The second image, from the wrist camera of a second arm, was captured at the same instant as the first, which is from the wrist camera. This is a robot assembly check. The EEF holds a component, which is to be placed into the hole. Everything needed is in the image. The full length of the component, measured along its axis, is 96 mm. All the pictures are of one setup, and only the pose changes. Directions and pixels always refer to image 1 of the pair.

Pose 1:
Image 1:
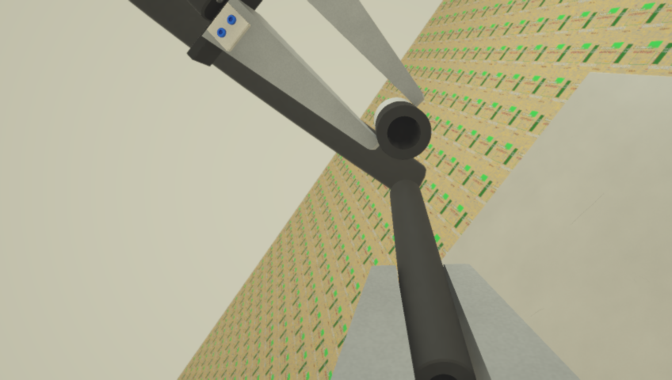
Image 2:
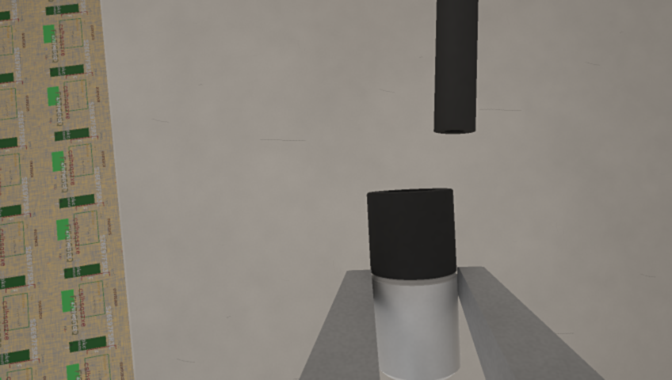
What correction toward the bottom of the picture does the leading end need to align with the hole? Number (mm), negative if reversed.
-22

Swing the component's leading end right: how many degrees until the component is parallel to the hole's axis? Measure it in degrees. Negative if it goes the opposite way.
-1.0

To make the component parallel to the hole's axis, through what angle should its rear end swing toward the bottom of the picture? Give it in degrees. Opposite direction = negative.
-4.9

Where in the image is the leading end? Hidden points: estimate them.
(405, 194)

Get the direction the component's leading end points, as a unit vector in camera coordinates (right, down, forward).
[0.07, -0.35, 0.93]

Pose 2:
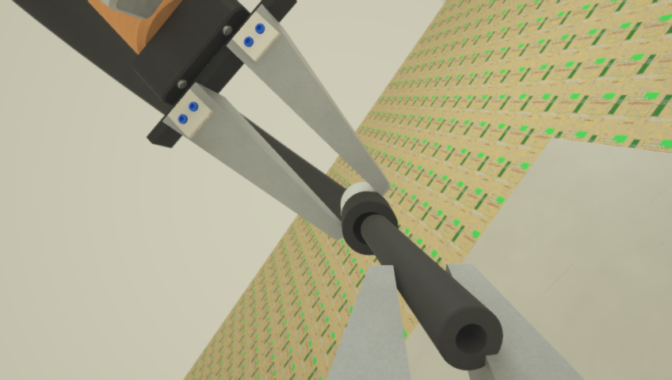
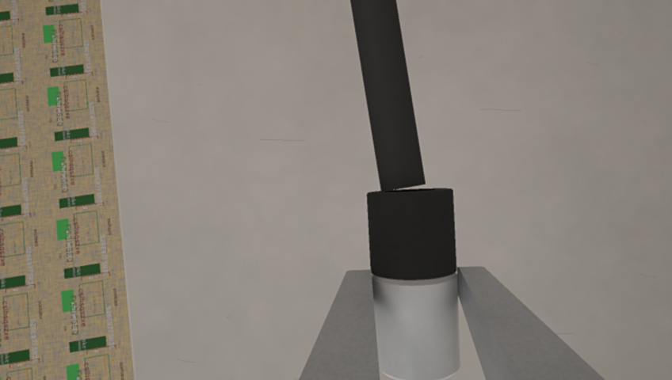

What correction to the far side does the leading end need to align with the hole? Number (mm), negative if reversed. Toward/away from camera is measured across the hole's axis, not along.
-1

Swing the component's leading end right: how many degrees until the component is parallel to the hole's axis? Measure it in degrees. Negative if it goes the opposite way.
5.9

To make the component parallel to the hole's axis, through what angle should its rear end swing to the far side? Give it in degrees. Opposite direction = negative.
2.2

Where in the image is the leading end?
(375, 229)

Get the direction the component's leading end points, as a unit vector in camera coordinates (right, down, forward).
[-0.10, -0.11, 0.99]
